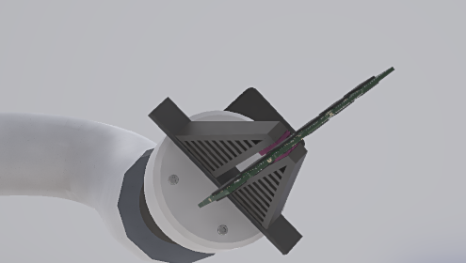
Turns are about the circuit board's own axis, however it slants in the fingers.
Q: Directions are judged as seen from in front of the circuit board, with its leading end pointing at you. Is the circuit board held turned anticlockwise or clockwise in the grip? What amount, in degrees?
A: 9 deg clockwise
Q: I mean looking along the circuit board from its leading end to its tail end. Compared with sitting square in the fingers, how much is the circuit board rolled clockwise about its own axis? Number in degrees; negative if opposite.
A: 9
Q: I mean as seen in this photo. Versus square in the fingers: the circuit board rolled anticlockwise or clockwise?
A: Clockwise
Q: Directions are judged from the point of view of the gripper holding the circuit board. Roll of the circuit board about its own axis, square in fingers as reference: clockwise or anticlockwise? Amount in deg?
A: 9 deg anticlockwise
